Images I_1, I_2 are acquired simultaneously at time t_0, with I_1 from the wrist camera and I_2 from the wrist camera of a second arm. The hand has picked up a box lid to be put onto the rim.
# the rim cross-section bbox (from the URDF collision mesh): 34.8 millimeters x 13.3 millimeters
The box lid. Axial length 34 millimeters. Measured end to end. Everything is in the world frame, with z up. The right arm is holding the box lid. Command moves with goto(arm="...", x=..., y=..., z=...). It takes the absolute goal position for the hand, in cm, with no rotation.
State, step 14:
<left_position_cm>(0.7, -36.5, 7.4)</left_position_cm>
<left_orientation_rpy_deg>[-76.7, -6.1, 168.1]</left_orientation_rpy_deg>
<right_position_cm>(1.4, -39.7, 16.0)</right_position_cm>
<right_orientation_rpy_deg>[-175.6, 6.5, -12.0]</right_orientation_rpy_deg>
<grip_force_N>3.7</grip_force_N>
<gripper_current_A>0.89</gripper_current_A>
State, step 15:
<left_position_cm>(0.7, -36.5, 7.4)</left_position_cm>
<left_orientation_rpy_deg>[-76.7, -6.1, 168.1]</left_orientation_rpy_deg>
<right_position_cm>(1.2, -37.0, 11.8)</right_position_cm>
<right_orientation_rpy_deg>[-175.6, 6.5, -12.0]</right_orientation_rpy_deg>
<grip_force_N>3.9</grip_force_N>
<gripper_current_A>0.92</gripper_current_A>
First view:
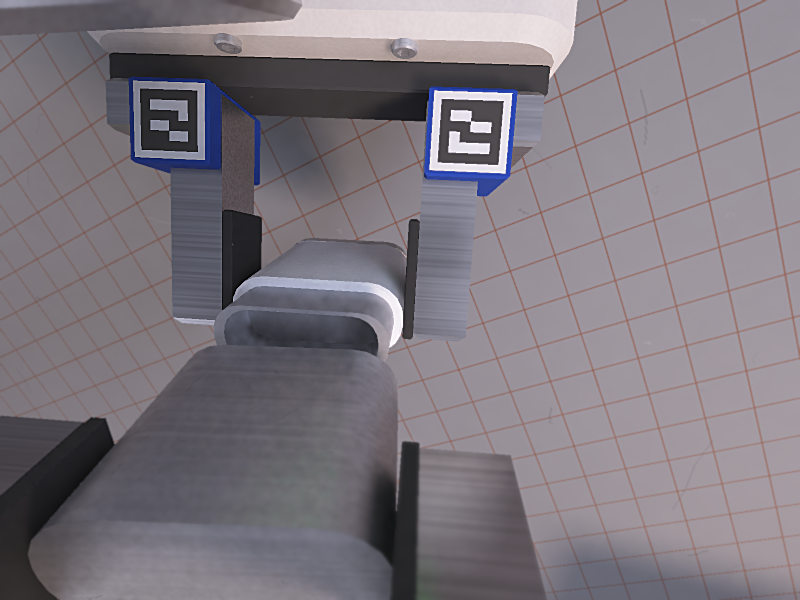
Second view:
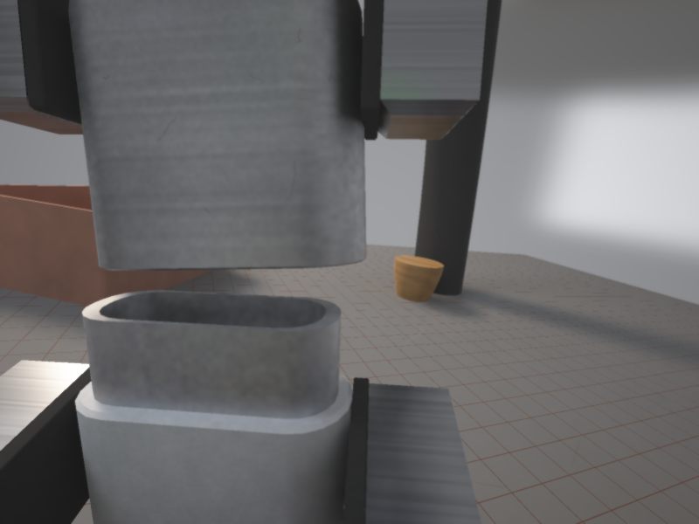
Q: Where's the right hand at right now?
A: (1.2, -37.0, 11.8)
